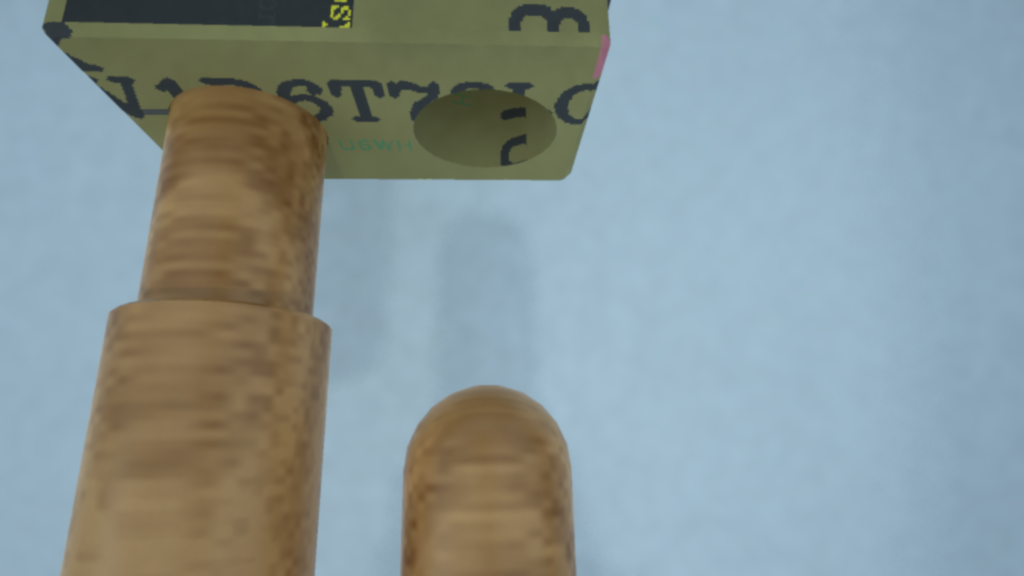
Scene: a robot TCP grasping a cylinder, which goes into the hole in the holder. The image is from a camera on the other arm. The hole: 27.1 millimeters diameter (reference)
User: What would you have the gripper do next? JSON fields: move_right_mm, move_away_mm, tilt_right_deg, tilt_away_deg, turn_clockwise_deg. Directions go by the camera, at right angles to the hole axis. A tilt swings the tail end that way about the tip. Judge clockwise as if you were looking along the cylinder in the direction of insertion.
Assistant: {"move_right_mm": 0.0, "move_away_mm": -0.1, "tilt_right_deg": 0, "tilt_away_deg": 0, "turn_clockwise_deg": 0}
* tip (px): (487, 386)
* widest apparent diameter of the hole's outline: 144 px
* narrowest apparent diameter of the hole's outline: 77 px
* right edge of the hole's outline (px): (556, 133)
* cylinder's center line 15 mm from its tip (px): (487, 481)
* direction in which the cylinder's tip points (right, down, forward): [-0.02, -0.96, 0.29]
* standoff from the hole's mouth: 47.9 mm
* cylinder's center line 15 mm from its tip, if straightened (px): (487, 481)
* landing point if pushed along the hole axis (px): (485, 133)
